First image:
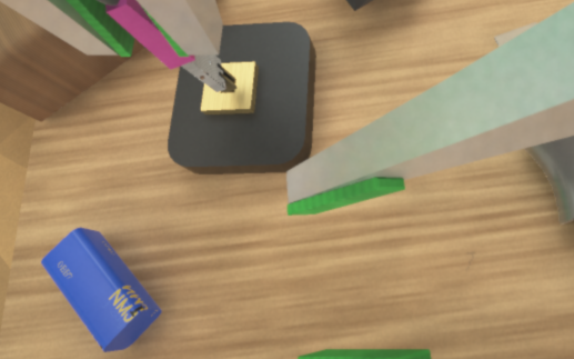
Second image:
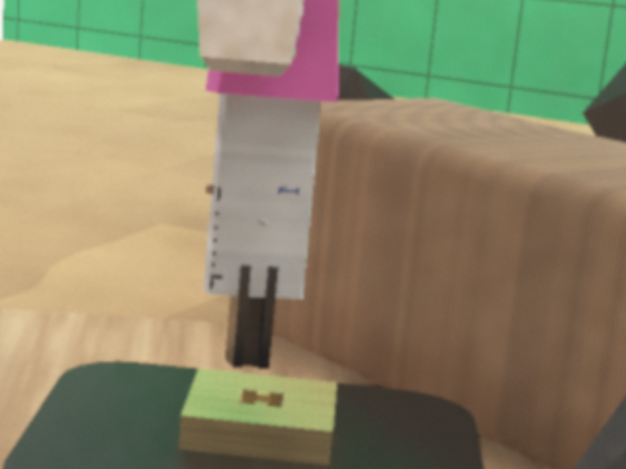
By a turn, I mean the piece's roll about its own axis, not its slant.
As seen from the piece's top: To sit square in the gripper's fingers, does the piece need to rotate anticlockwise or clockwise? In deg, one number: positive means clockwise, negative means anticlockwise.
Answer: 17

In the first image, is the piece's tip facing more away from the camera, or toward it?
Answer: away

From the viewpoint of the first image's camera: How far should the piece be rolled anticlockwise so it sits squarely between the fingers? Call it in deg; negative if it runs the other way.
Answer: -17

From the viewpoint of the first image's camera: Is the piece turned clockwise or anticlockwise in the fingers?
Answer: anticlockwise

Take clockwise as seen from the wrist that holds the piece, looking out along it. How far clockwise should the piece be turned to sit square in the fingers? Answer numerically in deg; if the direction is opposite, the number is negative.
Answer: 17
